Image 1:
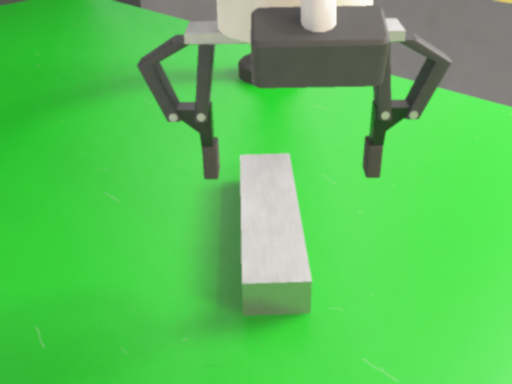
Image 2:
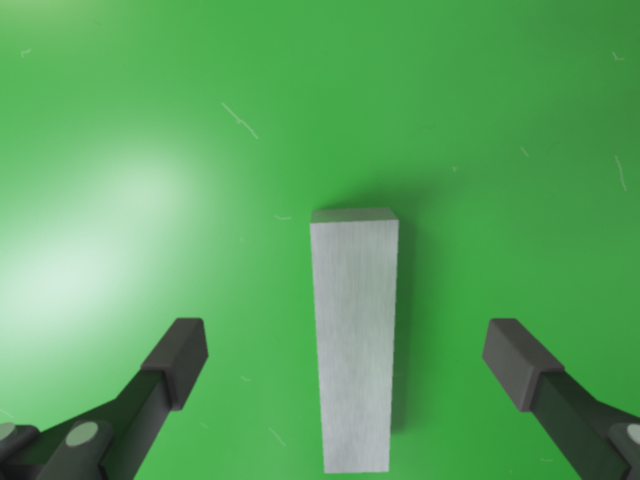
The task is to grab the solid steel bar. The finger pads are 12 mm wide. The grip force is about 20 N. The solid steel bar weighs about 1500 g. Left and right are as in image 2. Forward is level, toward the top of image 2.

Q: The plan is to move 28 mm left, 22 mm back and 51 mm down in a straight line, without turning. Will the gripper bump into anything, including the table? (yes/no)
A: no
